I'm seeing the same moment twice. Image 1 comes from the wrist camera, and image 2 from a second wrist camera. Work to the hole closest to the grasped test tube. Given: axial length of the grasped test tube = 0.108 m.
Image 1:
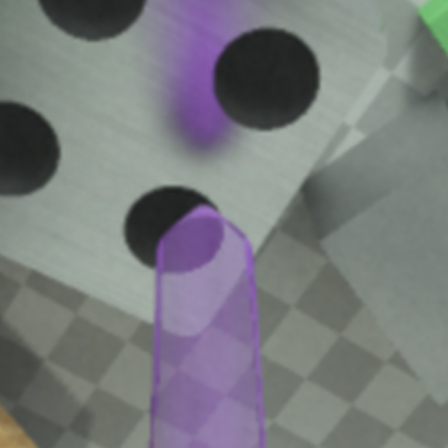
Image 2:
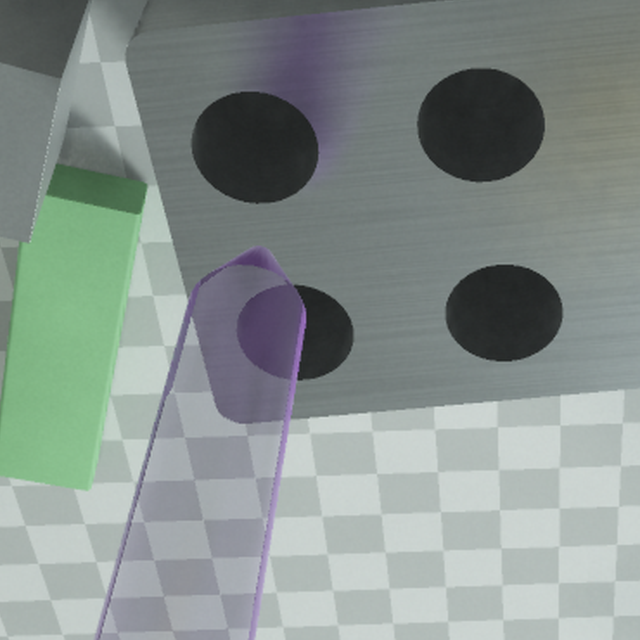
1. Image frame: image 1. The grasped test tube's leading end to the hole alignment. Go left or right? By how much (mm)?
Left, 4.9 mm
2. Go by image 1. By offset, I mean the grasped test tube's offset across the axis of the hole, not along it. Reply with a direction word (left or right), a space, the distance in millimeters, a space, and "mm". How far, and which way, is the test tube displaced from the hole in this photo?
right 4.9 mm
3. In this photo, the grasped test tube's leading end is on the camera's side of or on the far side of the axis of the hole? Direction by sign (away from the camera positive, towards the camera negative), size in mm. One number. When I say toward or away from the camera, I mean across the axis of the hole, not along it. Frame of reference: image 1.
-8.8
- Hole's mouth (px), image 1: [173, 230]
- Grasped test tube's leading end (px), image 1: [204, 216]
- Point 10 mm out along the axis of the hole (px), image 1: [173, 262]
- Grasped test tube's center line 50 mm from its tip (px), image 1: [207, 409]
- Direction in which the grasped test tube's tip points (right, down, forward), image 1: [-0.01, -0.65, 0.76]
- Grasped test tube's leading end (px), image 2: [259, 257]
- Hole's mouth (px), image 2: [255, 148]
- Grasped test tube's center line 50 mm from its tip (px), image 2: [201, 521]
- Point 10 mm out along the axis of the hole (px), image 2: [245, 186]
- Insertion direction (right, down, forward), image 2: [-0.01, -0.56, 0.83]
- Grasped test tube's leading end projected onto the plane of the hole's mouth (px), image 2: [268, 214]
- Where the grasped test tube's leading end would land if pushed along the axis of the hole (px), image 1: [203, 182]
